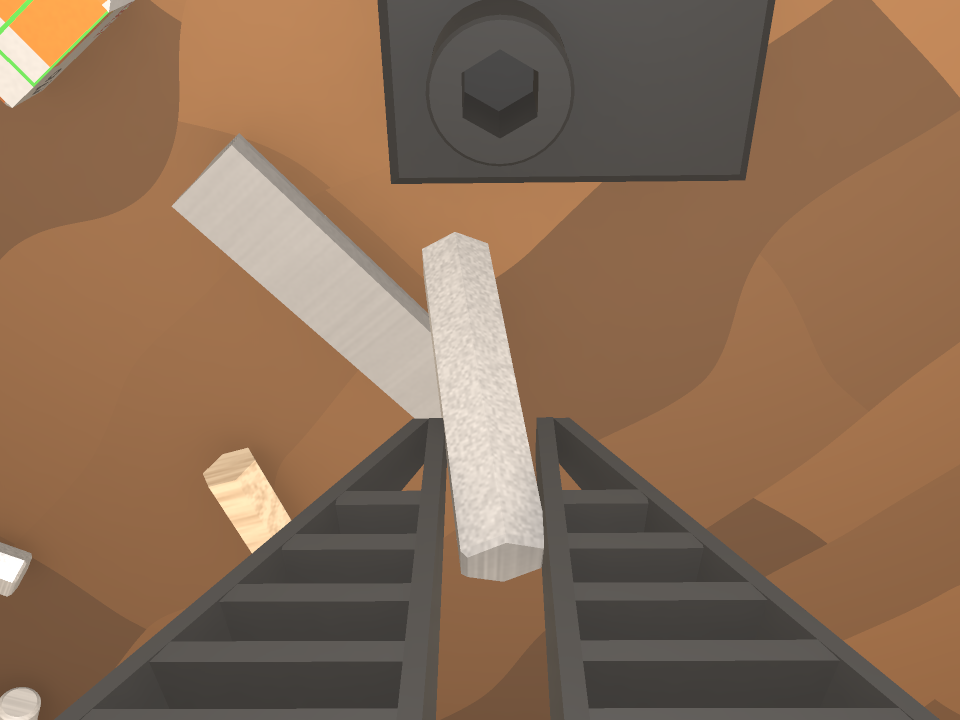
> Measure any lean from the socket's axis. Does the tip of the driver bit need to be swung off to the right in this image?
Yes.

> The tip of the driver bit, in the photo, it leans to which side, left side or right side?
left

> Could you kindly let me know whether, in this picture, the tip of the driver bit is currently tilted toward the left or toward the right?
The tip is tilted toward the left.

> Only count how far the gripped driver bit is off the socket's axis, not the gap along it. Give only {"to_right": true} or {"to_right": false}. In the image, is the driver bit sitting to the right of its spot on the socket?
{"to_right": false}

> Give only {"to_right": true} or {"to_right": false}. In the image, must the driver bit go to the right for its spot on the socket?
{"to_right": true}

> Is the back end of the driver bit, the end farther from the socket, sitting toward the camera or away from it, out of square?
Away from it

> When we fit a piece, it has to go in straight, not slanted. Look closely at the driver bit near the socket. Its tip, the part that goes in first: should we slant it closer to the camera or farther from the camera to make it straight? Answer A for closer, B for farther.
B

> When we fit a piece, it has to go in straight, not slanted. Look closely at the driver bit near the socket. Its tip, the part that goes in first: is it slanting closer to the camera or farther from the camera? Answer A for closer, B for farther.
A

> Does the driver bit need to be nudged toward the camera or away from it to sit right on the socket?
Toward it

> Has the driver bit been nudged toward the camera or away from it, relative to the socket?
Away from it

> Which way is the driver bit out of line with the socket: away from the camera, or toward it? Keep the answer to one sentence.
It is out of line away from the camera.
